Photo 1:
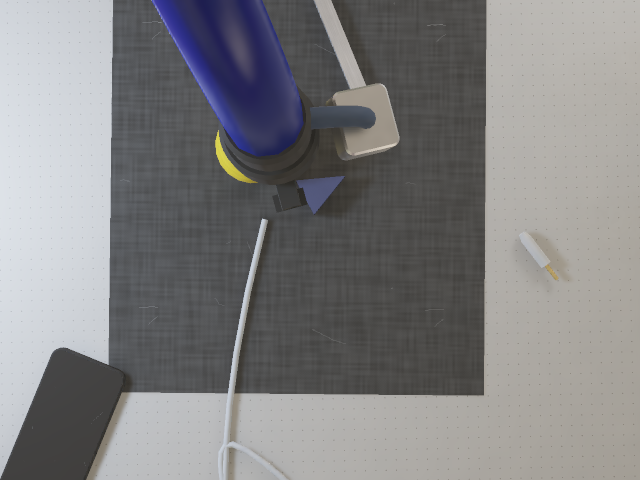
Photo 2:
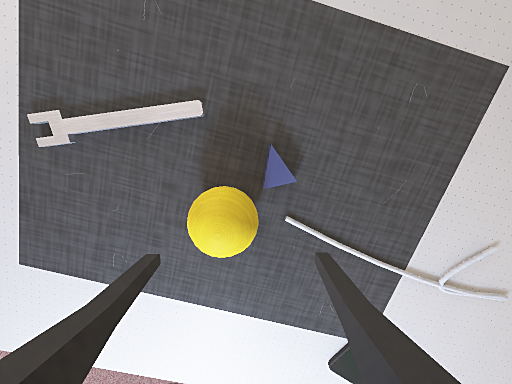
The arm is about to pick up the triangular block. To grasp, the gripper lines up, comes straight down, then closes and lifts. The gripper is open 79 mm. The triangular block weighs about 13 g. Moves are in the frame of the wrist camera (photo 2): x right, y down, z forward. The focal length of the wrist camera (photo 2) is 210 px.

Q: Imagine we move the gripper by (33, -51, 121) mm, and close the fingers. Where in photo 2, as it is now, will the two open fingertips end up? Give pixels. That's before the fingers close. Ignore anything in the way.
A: (241, 176) and (314, 175)

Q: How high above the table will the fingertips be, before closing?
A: 8 mm

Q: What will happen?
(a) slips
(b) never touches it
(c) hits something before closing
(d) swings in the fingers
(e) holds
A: e

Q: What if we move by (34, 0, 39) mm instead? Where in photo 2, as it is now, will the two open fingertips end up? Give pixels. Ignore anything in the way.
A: (234, 240) and (348, 239)

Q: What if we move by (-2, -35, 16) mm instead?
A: (169, 190) and (304, 189)

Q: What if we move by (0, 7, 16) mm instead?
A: (173, 260) and (307, 260)

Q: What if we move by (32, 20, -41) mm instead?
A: (200, 362) and (451, 361)
